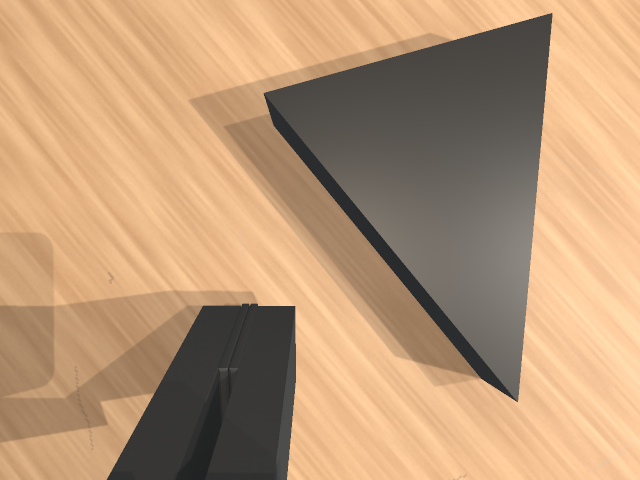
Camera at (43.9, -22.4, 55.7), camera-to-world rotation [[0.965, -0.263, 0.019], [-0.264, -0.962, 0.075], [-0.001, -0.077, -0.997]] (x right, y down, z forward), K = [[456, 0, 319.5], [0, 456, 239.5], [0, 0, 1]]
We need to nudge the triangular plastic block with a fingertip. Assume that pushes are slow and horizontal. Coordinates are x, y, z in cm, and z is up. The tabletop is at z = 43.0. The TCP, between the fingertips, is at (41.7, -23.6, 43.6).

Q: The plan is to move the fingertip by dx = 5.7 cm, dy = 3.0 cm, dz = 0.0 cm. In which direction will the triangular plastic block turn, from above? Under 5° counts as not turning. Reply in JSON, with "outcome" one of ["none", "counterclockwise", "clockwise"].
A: {"outcome": "none"}
